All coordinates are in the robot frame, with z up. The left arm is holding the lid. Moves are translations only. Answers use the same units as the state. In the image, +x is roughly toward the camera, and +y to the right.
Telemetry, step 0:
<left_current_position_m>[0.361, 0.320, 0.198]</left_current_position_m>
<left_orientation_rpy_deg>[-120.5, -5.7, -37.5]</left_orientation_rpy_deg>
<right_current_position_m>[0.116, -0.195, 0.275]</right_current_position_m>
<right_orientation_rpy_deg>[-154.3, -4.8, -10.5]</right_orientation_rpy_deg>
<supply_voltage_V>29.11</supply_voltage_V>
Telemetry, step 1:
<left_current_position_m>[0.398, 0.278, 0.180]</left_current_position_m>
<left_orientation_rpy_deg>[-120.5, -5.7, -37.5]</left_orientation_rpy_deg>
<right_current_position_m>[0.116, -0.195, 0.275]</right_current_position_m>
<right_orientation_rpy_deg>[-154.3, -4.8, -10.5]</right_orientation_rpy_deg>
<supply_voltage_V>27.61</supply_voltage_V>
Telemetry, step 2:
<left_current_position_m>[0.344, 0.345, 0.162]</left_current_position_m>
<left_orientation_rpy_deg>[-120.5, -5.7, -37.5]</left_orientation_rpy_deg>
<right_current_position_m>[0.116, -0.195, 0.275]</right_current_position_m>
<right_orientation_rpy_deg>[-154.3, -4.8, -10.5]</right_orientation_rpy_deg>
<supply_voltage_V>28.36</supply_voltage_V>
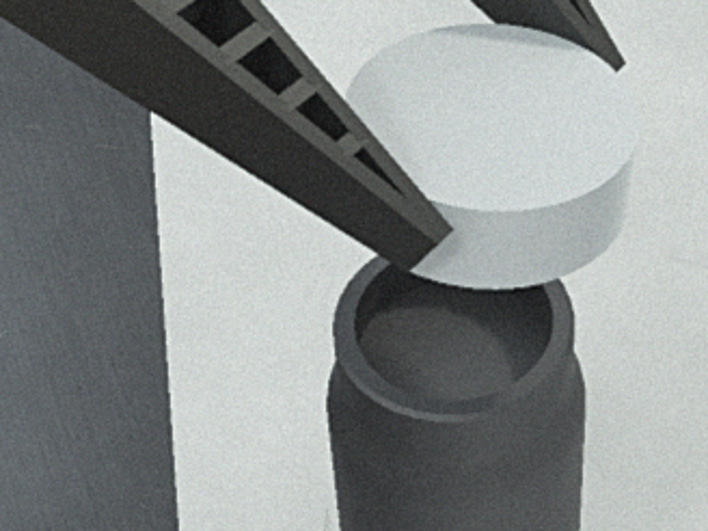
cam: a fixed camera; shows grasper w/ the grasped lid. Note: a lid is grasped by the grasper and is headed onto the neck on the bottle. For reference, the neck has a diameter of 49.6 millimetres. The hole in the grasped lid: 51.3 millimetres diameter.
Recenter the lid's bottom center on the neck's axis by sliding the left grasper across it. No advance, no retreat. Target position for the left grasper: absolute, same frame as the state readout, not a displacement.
[0.345, 0.338, 0.162]

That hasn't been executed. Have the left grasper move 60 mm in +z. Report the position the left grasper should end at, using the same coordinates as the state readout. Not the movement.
[0.344, 0.345, 0.222]
